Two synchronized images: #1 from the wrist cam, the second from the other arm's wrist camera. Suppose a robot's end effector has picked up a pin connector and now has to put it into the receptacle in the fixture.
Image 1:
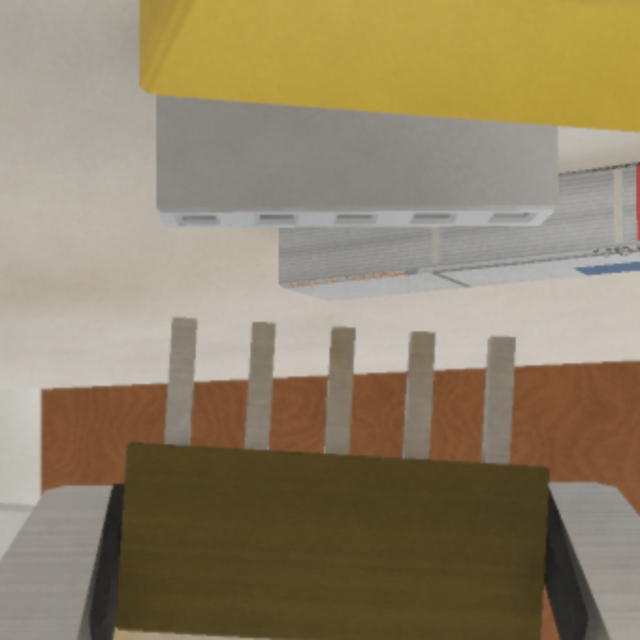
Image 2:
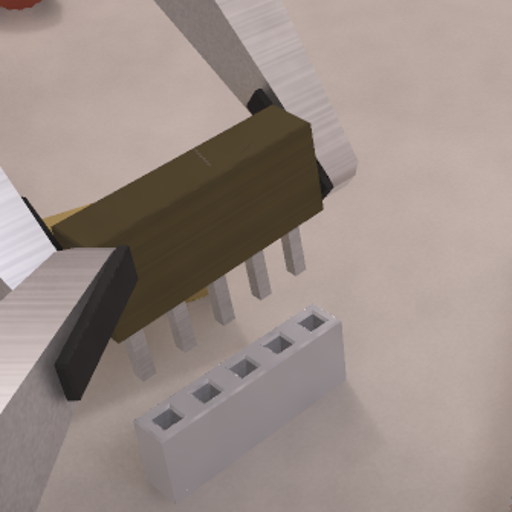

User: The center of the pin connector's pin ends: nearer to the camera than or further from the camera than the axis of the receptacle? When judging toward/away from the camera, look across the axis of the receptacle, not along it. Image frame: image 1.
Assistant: Nearer
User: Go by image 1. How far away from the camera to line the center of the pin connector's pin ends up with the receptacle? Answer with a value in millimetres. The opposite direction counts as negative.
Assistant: 1
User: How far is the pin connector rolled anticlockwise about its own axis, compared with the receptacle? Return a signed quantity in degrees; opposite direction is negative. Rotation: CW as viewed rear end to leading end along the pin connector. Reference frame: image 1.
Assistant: 0
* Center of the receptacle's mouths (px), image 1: (355, 219)
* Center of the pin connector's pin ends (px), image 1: (343, 328)
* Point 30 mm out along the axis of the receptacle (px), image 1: (357, 513)
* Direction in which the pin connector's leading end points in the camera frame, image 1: [0.06, -1.00, 0.03]
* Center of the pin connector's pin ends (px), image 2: (225, 319)
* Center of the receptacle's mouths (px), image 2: (243, 366)
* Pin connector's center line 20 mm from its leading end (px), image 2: (202, 227)
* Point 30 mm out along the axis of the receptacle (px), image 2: (221, 228)
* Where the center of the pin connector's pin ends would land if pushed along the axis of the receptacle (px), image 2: (233, 367)
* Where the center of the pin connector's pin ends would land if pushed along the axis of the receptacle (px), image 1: (342, 217)
